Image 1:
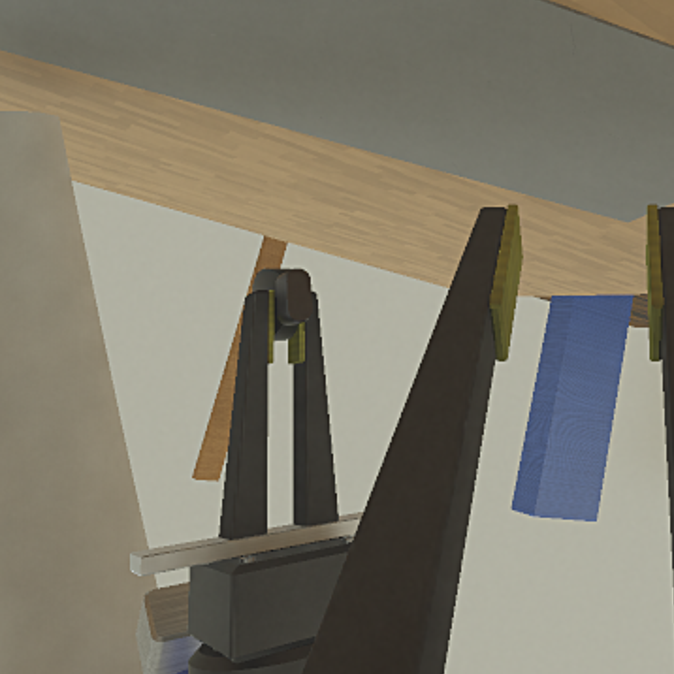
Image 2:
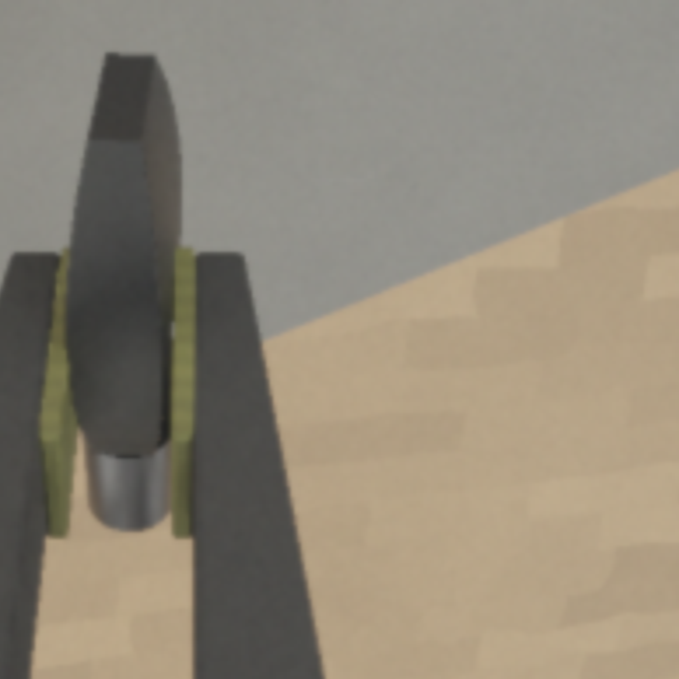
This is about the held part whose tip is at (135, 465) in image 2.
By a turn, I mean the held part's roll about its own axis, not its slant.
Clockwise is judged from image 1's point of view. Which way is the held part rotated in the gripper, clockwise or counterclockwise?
Counterclockwise
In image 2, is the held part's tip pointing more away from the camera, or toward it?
Away
